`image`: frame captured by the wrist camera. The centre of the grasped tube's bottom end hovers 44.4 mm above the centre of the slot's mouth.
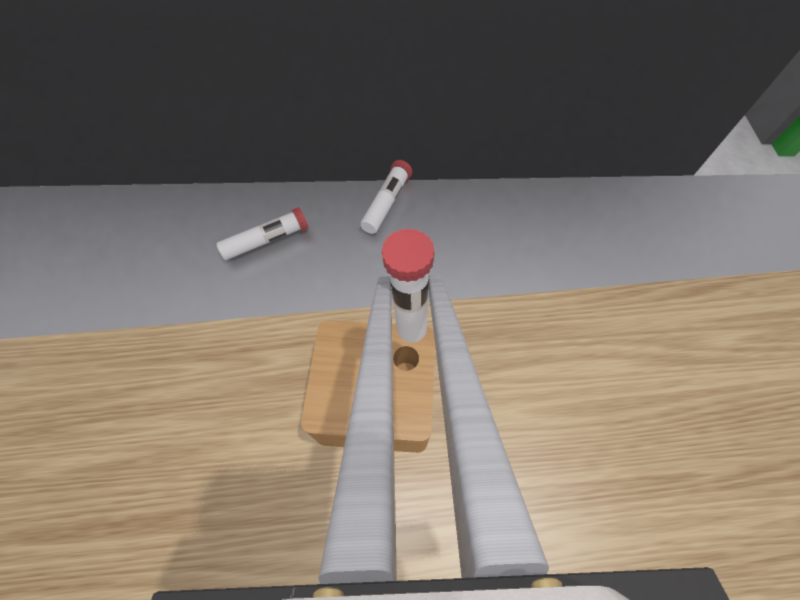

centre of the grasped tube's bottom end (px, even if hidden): (411, 329)
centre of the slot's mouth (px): (406, 358)
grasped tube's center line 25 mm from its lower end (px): (410, 306)
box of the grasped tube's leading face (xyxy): [398, 317, 425, 341]
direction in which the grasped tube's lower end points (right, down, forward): [0.04, 0.46, 0.89]
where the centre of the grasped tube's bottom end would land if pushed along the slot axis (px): (410, 359)
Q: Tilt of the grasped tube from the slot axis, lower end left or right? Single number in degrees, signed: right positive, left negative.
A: 2
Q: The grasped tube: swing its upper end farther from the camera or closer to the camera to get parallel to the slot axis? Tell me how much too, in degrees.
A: 0 degrees
